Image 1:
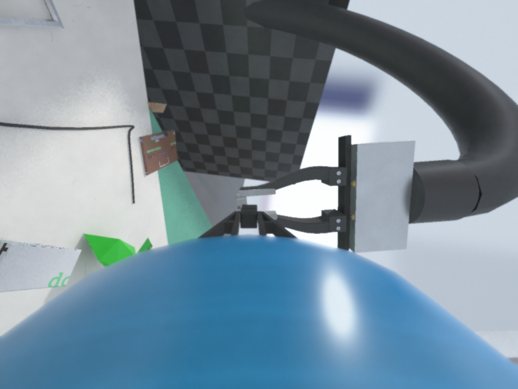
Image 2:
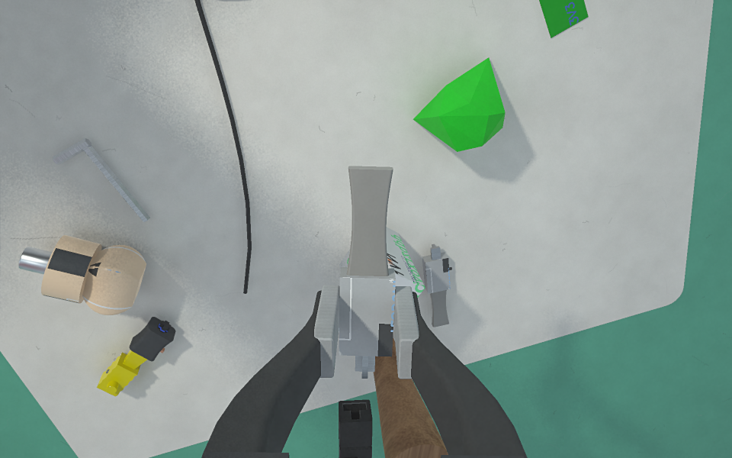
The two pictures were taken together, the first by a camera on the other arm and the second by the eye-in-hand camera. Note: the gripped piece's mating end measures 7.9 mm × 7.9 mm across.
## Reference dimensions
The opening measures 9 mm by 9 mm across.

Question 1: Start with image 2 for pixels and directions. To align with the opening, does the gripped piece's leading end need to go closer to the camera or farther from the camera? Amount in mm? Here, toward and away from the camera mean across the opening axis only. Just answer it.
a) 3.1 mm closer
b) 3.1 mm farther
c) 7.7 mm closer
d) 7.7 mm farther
c

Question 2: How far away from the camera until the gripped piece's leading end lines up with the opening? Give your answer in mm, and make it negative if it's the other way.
-7.7

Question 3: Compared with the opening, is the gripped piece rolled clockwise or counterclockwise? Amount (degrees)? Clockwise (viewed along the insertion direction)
5° clockwise

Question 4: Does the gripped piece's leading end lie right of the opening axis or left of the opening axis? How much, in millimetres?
3.7 mm right

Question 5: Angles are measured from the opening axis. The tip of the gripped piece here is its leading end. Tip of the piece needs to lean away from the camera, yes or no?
Yes

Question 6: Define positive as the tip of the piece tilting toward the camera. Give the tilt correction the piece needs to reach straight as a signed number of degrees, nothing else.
-3

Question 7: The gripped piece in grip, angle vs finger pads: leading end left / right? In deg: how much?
1° left
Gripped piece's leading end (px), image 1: (241, 212)
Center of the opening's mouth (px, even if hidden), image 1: (249, 211)
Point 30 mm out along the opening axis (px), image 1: (250, 203)
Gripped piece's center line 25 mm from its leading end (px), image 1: (242, 206)
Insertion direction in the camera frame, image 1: [0.02, 0.19, -0.98]
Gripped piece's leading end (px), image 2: (364, 373)
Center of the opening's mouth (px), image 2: (355, 410)
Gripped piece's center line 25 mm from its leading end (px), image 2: (366, 316)
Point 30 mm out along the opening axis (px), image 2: (355, 344)
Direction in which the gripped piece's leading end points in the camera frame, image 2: [-0.03, 0.96, 0.30]
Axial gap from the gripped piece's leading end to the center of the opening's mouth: 11.9 mm
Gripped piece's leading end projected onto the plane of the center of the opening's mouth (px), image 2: (364, 398)
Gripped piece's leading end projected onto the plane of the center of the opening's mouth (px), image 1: (240, 216)

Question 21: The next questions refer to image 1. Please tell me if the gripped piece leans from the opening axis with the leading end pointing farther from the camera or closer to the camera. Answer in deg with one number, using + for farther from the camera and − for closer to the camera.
-1

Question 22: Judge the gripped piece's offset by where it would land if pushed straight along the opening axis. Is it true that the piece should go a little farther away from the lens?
No

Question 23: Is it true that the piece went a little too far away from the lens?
Yes
